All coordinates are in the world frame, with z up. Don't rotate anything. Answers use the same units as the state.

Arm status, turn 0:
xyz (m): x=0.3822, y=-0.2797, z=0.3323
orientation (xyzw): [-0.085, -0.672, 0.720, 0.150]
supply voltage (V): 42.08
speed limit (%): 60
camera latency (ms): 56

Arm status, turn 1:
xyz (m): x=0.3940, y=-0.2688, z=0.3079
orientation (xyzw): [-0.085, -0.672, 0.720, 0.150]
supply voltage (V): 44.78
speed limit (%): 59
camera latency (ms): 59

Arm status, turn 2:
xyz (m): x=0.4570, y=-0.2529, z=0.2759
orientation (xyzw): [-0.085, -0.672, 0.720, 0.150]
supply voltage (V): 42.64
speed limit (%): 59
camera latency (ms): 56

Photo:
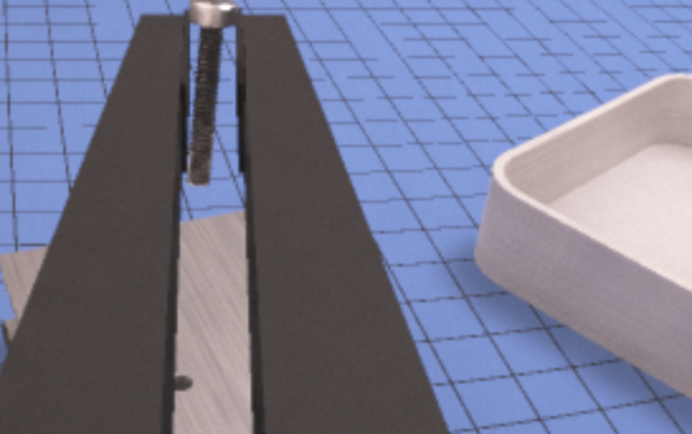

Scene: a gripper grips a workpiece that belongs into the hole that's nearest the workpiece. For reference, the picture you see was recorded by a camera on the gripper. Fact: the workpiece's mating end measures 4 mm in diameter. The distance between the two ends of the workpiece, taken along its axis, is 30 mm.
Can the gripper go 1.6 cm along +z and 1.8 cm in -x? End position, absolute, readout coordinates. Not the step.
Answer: x=0.4390, y=-0.2529, z=0.2919
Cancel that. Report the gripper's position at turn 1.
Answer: x=0.3940, y=-0.2688, z=0.3079
